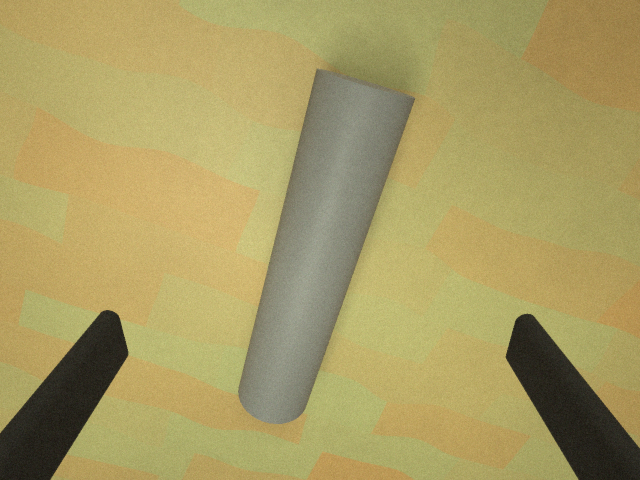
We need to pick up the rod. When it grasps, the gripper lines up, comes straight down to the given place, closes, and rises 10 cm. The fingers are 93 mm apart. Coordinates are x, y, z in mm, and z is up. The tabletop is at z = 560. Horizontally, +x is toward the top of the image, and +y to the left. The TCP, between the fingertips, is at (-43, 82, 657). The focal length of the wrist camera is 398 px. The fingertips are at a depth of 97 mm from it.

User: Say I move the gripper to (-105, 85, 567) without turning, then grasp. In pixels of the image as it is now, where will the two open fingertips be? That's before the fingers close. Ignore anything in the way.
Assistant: (221, 316) and (401, 318)

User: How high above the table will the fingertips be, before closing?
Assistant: 7 mm

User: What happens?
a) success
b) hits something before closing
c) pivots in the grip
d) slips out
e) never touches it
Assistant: a

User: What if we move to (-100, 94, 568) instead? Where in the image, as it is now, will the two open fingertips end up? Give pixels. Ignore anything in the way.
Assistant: (202, 310) and (386, 312)

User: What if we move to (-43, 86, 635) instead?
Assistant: (144, 282) and (459, 285)

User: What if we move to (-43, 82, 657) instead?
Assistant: (124, 332) and (506, 335)

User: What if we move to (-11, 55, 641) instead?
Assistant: (238, 184) and (616, 188)
